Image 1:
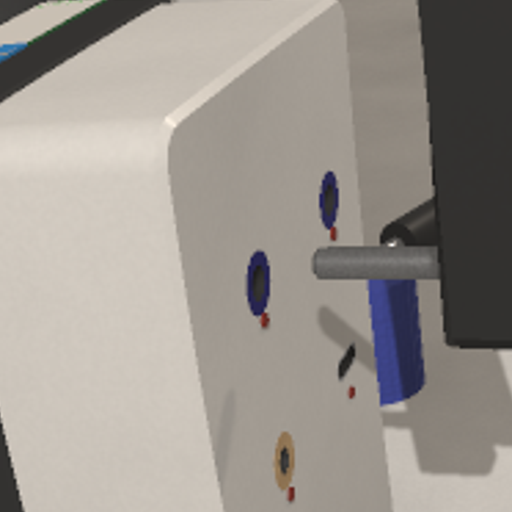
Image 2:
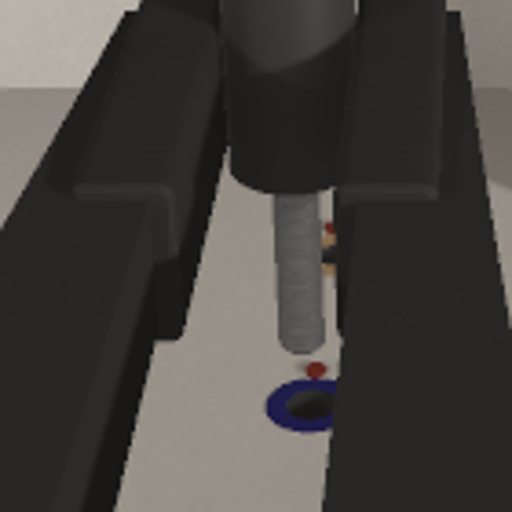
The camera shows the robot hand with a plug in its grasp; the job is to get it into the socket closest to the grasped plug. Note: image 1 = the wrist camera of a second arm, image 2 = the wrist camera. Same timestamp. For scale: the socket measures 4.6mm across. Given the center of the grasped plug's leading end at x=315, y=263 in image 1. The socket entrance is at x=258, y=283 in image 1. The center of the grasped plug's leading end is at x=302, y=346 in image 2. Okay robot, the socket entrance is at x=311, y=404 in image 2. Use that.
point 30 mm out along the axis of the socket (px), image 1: x=490, y=285
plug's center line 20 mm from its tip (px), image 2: x=293, y=141
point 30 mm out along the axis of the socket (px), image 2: x=300, y=104
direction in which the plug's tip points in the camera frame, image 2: [0.00, 0.92, 0.40]
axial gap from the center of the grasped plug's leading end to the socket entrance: 0.78 cm
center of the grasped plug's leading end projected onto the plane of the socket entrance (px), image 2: x=305, y=421
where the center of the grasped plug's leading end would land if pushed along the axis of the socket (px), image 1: x=256, y=263

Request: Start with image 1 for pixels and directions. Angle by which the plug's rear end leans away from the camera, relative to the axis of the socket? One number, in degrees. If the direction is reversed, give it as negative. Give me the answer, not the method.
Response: 0

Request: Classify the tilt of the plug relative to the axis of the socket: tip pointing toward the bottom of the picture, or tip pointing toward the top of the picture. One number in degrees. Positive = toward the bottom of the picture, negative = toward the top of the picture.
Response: 0

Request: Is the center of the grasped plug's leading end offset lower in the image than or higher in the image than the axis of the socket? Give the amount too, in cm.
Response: 0.25 cm higher

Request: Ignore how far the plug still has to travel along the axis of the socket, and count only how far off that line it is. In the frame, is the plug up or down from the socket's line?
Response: It's up from the line in the frame.

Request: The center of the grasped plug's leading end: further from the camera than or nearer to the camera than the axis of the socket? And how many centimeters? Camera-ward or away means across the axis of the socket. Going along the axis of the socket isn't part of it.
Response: 0.07 cm nearer
